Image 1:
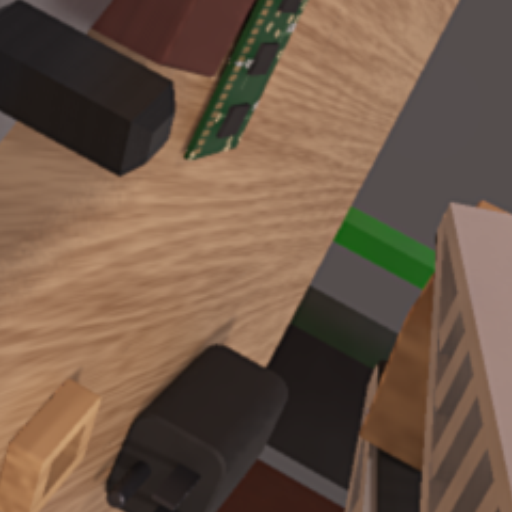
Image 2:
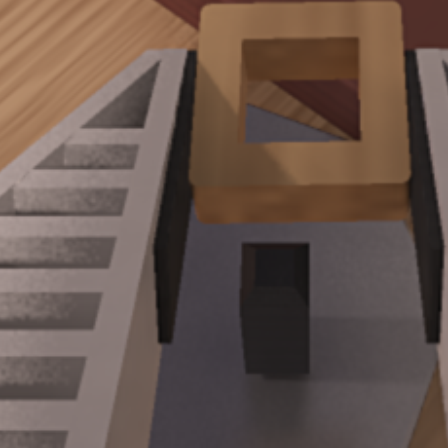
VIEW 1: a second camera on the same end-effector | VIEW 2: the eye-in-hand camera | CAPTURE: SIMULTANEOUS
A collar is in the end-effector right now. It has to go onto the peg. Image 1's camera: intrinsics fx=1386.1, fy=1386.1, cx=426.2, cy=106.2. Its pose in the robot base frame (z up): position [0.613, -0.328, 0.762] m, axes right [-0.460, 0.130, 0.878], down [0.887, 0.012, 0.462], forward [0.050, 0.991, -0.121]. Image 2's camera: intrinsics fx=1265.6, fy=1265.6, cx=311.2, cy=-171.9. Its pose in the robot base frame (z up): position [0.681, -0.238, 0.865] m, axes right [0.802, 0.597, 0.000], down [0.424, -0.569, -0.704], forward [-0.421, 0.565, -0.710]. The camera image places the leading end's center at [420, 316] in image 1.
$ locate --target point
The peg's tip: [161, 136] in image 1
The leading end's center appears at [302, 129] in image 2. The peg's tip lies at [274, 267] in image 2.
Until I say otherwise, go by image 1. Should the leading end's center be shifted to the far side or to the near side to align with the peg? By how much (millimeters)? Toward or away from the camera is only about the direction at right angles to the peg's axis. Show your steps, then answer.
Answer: Image 1: leading end at [420, 316], peg at [161, 136]
Image 2: leading end at [302, 129], peg at [274, 267]
Let g be the gap along the axis, d the offset away from image 1's camera, and s the offset downward in image 1
s ≈ 3.5 mm
In image 1 it looks 32.5 mm out along the axis: 0.96 g + 0.27 d = 32.5
In image 2 it looks 3.5 mm across the axis (right is positive): 0.77 d + 0.64 s = 3.5
Solving: g = 33.4 mm, d = 1.6 mm
Answer: 1.6 mm to the near side

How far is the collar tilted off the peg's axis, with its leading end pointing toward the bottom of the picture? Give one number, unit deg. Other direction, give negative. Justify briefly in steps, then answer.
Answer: Leading end at [420, 316]
10 mm back along its center line: [505, 362]
If it were straight, that would be at [504, 362]
The difference has a component of 1.1 px toward the top of the picture
At about 9.72 px/mm, that's 1.1 / 9.72 = 0.1 mm
Its back end leans asin(0.1 / 10) = 1° that way, so its leading end points toward the bottom of the picture
Answer: 1

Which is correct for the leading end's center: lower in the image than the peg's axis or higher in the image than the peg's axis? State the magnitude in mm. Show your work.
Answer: Leading end at [420, 316], peg at [161, 136]
Gap along the axis ≈ 33.4 mm
Pushed straight on, it lands at [148, 167]
Its miss has a component of 33.3 px toward the bottom of the picture
Scale that way ≈ 9.39 px/mm
Offset = 33.3 / 9.39 = 3.5 mm
Answer: 3.5 mm lower

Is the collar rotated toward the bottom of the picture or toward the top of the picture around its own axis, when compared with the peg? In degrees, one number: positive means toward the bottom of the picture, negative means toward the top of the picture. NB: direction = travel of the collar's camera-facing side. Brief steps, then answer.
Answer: Across its leading end, its midline runs from [380, 380] to [456, 259]
Matched to the peg, that would run from [380, 380] to [456, 259]
So it's rolled about 0°
Answer: 0

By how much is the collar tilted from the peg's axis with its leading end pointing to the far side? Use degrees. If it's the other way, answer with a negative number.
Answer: 2

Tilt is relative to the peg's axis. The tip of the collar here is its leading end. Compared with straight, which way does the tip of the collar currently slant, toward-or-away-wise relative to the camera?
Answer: Away from the camera
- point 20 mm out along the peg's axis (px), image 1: [323, 225]
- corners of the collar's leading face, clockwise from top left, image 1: [482, 195], [432, 317], [356, 439], [405, 315]
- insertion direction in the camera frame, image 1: [-0.88, -0.46, 0.12]
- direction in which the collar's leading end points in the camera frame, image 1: [-0.88, -0.45, 0.15]
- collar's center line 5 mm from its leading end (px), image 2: [301, 102]
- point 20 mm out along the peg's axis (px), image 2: [270, 183]
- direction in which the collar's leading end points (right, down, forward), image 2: [0.03, 0.69, 0.72]
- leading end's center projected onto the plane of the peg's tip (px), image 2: [304, 279]

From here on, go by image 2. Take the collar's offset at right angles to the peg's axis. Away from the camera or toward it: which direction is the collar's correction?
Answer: Away from the camera.
